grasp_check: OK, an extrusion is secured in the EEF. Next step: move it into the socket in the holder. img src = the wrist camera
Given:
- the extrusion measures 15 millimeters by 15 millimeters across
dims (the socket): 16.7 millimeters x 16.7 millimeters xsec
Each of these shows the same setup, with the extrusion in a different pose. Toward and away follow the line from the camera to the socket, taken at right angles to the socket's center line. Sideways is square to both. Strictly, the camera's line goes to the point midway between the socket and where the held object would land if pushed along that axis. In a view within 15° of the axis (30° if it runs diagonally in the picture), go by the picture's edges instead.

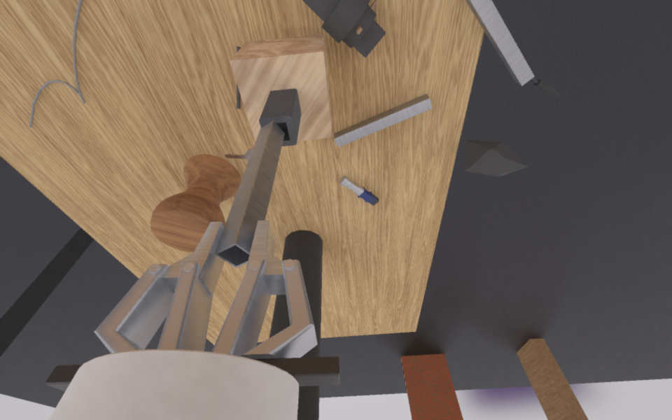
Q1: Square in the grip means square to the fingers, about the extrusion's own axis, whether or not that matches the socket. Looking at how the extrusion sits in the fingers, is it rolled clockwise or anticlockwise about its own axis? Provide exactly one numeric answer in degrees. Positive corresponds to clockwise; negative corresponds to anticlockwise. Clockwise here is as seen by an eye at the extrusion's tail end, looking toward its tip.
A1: -31

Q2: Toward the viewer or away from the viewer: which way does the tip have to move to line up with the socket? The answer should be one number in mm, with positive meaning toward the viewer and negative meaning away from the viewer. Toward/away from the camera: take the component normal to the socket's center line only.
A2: -0.1

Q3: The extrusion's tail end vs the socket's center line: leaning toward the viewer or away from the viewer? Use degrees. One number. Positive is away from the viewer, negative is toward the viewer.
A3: 0

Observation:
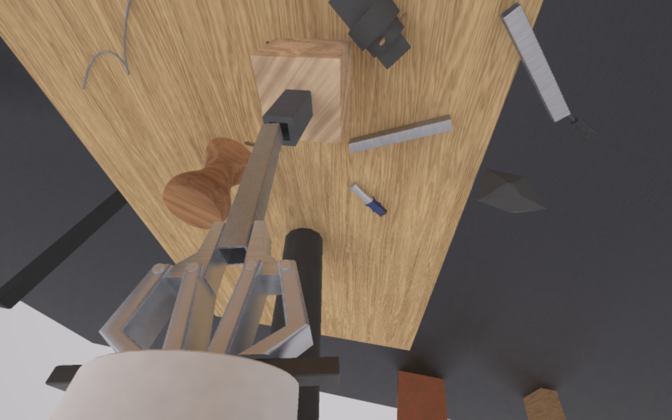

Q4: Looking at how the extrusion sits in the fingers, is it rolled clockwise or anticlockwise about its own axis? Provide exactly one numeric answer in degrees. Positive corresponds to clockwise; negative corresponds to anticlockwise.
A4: -3

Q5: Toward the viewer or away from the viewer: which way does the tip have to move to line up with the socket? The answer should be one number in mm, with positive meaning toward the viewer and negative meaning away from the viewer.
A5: -1.5

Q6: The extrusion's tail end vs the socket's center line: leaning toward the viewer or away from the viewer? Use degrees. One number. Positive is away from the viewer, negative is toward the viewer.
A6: -8

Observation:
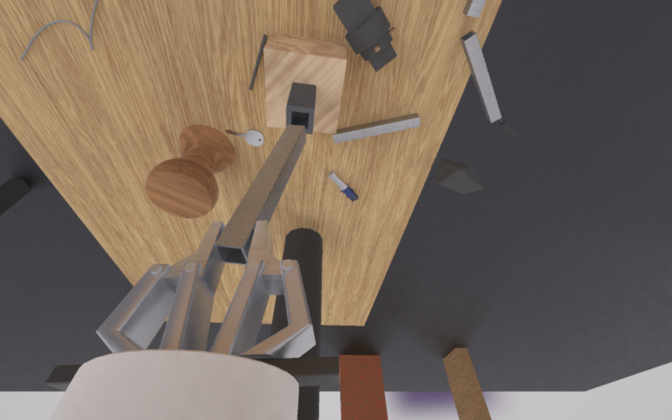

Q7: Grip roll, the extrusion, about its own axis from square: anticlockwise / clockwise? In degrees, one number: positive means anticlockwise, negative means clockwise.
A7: 0

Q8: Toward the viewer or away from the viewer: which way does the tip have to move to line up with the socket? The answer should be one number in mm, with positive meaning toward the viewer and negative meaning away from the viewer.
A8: -9.7

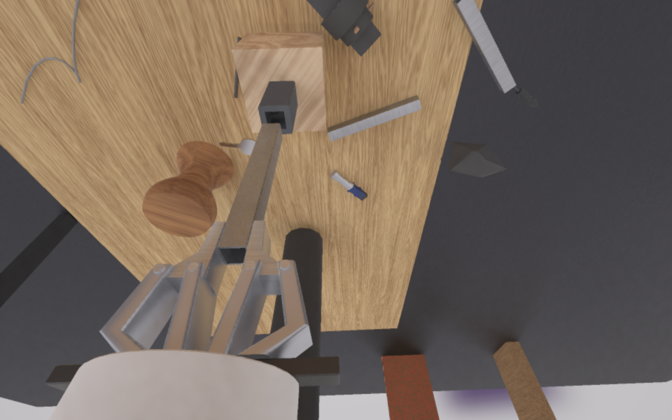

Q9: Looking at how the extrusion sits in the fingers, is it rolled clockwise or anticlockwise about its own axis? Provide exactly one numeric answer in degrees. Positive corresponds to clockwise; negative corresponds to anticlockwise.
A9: 0

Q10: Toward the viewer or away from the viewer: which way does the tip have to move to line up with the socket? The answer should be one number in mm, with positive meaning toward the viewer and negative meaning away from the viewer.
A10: 0.0

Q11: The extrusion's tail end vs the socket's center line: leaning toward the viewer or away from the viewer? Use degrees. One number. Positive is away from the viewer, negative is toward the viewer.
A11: 0

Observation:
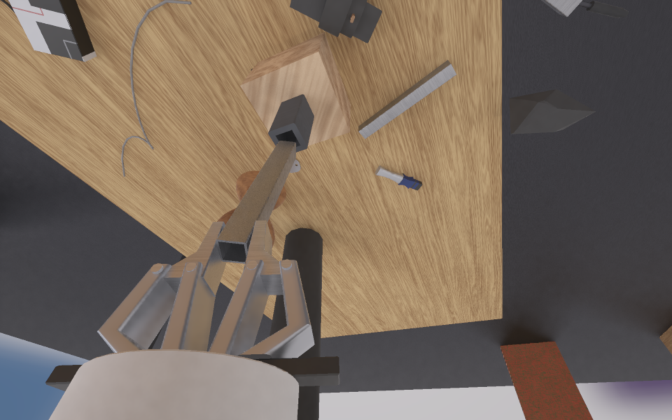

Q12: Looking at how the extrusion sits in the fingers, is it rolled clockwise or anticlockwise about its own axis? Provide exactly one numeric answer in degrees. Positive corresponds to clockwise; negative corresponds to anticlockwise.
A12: 6

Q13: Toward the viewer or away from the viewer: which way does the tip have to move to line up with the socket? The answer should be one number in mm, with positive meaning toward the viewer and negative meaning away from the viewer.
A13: 1.8

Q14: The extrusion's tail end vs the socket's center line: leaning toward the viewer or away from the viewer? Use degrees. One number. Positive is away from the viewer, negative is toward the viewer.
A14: -9

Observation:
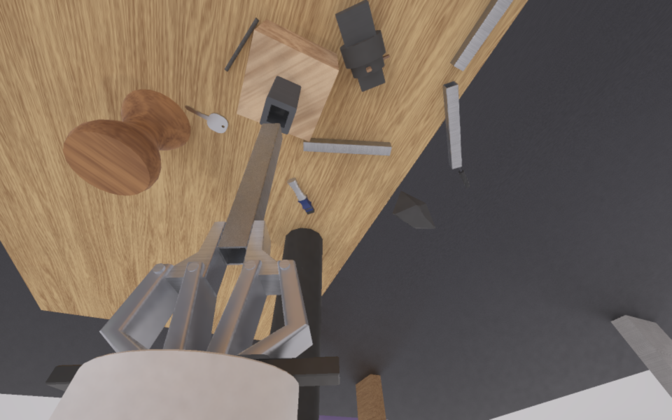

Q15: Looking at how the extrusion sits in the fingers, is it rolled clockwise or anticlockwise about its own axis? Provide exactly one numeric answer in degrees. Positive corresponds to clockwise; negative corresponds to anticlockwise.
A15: 0

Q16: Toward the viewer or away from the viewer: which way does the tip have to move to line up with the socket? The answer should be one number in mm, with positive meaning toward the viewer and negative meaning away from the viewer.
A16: 4.0

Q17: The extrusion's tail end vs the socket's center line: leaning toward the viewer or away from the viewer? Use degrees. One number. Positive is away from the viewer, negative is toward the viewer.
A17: 2

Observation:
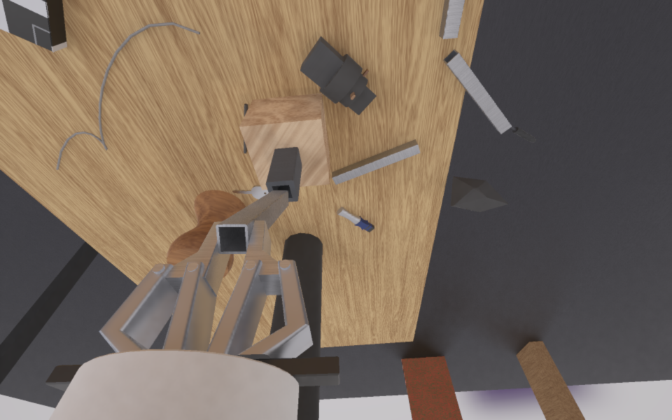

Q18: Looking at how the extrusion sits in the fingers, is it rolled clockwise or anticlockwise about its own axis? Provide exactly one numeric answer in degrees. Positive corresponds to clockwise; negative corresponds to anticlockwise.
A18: 2

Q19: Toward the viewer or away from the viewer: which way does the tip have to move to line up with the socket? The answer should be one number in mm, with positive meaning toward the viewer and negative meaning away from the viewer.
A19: -1.9

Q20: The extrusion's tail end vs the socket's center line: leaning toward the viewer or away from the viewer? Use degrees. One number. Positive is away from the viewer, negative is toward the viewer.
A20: -31
